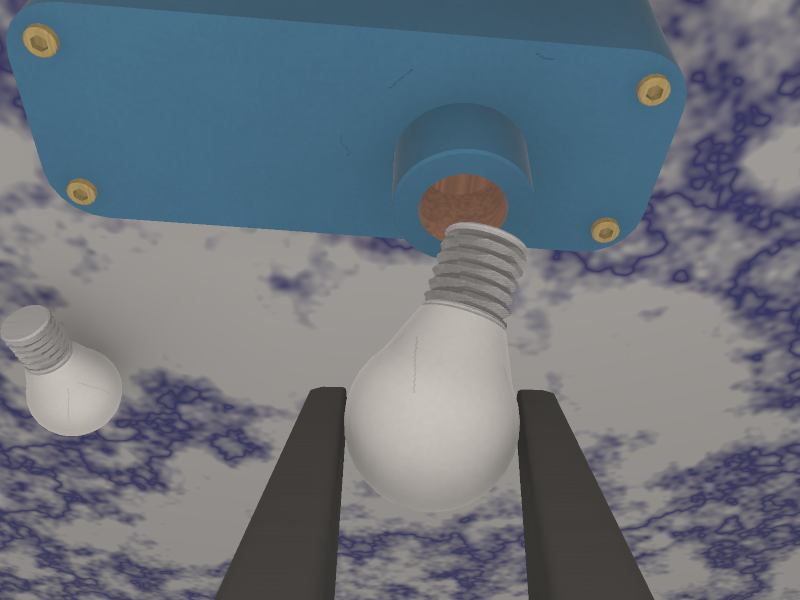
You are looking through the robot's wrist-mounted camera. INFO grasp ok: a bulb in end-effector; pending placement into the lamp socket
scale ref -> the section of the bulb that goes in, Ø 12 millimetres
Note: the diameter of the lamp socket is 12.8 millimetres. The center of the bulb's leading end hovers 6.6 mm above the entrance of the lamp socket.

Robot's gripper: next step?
Swing the bulb's back end 20° right and 28° towards the camera, pivoting on its leading end. Move the bulb 3 mm left. Then slide it straight in.
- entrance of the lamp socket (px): (463, 210)
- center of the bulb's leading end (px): (487, 240)
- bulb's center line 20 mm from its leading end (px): (444, 378)
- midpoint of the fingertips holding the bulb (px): (431, 398)
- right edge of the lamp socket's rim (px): (507, 206)
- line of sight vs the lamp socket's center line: 39°
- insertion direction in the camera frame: [0.02, -0.71, 0.70]
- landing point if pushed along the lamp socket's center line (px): (484, 209)
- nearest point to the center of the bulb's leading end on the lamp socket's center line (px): (464, 241)
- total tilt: 34°
